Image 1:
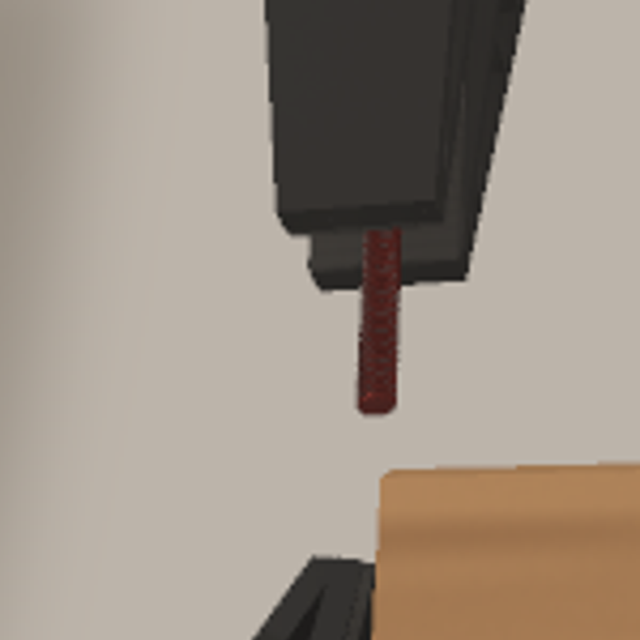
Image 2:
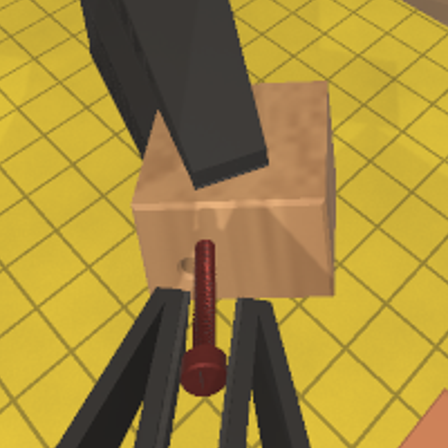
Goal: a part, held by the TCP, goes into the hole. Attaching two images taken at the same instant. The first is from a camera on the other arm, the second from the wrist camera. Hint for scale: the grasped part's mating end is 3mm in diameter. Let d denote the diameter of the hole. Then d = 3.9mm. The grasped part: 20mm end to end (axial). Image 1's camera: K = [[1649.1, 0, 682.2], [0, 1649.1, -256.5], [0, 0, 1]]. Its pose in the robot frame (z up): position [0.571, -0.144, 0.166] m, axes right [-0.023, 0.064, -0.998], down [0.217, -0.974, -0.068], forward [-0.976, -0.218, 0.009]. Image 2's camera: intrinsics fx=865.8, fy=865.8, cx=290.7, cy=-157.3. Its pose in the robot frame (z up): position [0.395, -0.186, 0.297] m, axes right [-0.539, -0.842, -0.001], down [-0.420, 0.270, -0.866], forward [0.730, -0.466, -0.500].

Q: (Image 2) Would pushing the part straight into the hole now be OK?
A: No. Tilt the part's tail end 7 degrees to the left and 3 degrees away from the viewer, pivoting on its leading end. Move the part 1 mm to the left and 15 mm away from the viewer. Then guide it straight in.

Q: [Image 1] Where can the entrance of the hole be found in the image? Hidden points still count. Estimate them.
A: (577, 502)

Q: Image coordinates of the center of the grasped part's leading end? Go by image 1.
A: (376, 407)

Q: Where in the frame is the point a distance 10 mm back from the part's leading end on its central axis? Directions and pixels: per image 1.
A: (381, 282)

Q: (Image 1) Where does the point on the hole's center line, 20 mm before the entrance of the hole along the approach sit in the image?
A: (570, 223)

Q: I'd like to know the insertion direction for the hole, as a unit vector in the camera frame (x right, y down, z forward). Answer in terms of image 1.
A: [0.07, 0.74, -0.66]

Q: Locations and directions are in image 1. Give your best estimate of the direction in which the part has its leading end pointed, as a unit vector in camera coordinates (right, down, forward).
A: [0.10, 0.65, -0.76]

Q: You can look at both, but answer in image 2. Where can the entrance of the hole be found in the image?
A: (192, 268)

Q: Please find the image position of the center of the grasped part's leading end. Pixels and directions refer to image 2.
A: (205, 246)

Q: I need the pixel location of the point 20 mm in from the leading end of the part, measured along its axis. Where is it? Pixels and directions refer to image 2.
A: (204, 378)

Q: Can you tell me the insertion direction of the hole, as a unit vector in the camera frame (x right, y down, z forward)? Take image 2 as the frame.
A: [0.05, -0.39, 0.92]

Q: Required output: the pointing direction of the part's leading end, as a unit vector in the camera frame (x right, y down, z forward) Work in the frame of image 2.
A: [-0.09, -0.36, 0.93]

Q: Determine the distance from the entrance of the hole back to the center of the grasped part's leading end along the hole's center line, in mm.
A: 8 mm

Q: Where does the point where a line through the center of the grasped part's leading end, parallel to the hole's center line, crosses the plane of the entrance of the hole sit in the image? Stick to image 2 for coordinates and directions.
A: (212, 201)

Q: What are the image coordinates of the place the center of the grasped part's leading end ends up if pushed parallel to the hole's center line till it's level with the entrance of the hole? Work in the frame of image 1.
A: (369, 531)
